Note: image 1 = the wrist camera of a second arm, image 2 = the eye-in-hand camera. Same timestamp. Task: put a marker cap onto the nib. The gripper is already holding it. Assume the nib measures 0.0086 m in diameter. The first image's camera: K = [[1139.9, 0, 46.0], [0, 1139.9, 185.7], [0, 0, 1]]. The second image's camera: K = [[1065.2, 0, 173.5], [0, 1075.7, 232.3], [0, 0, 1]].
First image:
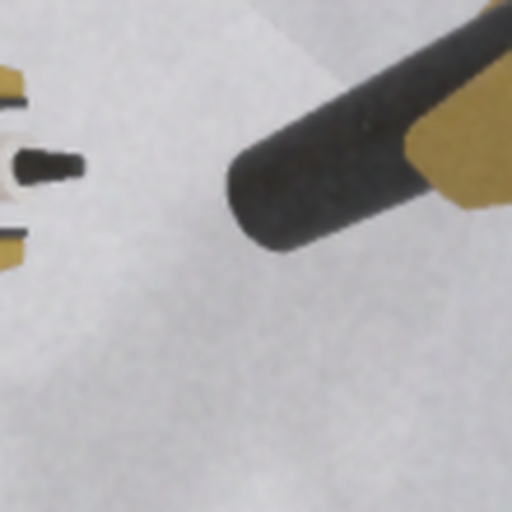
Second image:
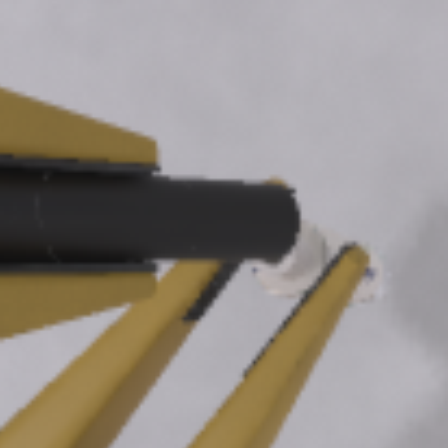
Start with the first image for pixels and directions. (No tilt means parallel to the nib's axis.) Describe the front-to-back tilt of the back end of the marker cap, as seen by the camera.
Leaning toward the camera
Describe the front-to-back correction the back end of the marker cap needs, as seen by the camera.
Leaning away from the camera
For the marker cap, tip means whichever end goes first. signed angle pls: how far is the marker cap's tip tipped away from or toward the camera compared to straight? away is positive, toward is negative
+22°
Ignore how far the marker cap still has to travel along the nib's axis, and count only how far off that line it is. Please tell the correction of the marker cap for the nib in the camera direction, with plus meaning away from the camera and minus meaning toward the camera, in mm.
-7 mm
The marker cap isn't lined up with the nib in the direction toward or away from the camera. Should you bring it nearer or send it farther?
Nearer
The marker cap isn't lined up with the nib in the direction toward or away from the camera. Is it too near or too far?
Too far
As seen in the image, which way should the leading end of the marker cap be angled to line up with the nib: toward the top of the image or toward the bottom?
top
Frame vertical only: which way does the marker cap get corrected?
Toward the top
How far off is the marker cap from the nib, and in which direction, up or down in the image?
4 mm down
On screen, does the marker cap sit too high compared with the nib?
No
